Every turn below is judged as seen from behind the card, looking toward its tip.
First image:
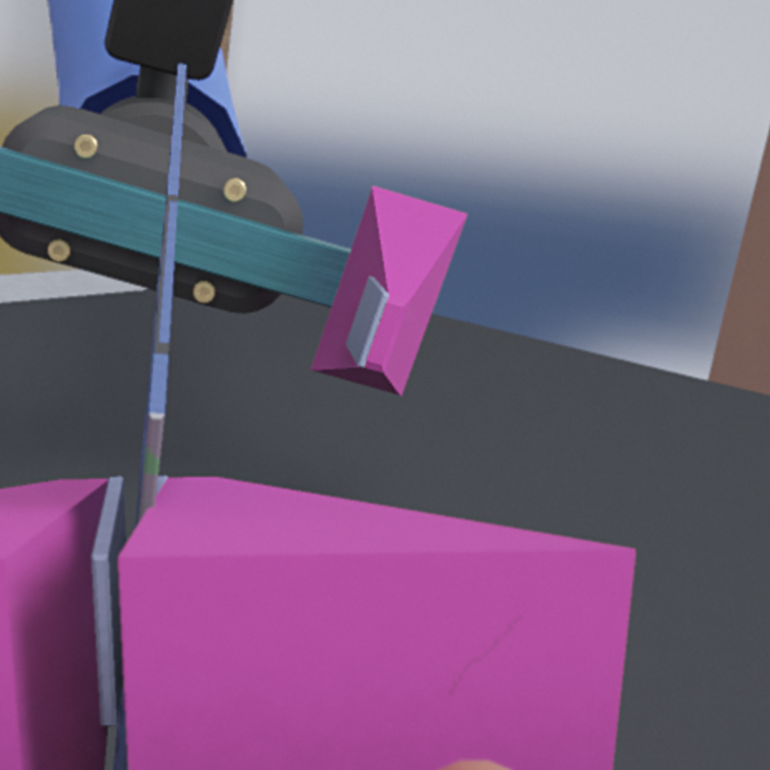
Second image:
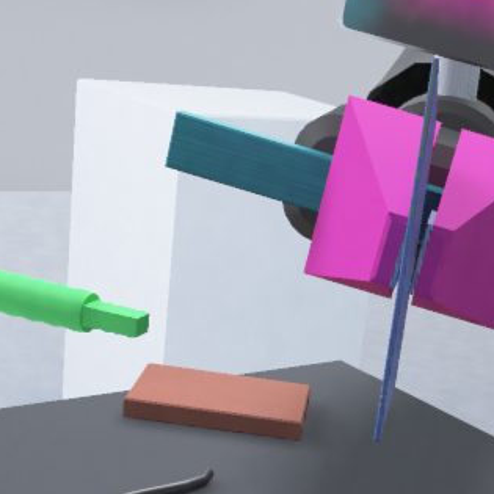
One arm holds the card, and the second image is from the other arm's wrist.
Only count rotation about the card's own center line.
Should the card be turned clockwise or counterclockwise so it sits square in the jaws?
Counterclockwise
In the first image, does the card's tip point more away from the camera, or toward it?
Away
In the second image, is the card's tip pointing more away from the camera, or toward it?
Toward
